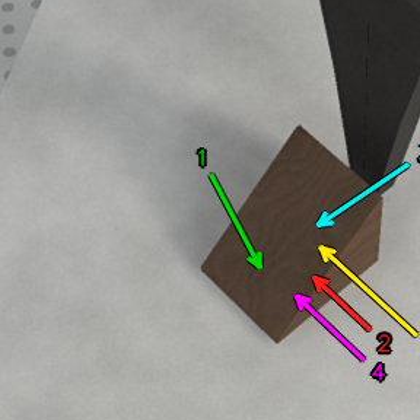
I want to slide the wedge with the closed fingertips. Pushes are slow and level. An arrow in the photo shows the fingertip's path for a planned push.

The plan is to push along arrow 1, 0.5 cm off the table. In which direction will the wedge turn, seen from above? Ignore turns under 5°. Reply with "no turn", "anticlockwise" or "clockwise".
anticlockwise
